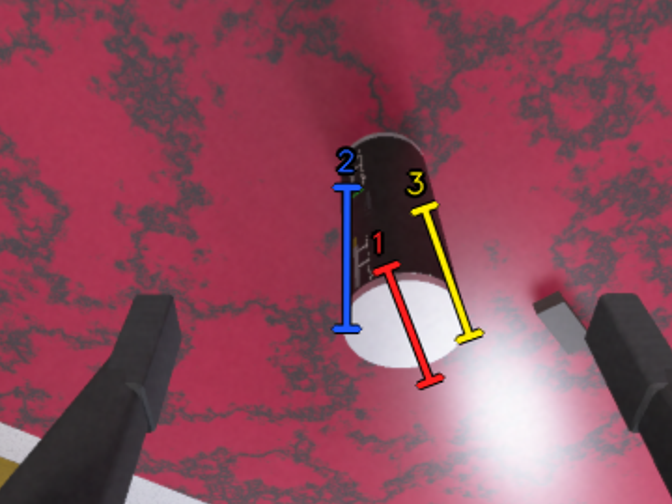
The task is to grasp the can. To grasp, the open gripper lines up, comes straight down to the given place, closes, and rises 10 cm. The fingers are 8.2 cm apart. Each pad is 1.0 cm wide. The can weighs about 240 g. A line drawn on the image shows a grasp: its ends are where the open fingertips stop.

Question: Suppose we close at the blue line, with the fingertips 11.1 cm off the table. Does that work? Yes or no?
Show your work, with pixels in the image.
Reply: Open fingertips: (347, 187) and (346, 328)
Way in: clear.
The fingers overlap it by 2.3 cm from their tips.
They only catch its edge, so the first finger pushes it aside.
Answer: No
